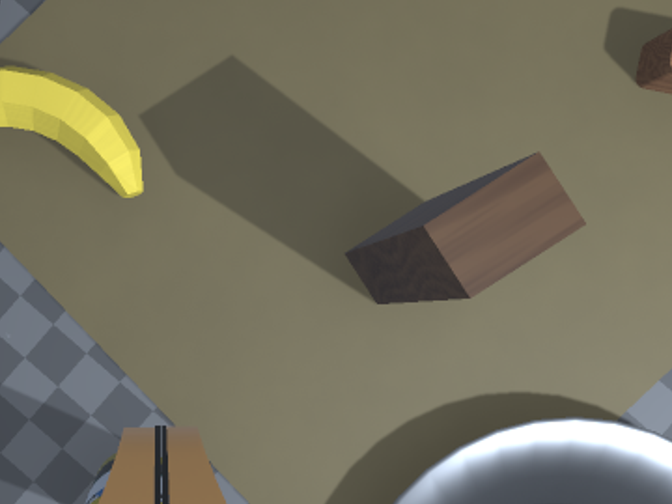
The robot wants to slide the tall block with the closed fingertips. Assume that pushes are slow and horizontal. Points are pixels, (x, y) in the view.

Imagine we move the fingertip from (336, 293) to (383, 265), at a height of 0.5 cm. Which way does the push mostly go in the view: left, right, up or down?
right

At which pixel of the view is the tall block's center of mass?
(443, 241)

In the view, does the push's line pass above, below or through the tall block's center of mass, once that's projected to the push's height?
Through it

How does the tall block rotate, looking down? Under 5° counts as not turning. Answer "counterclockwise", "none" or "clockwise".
none
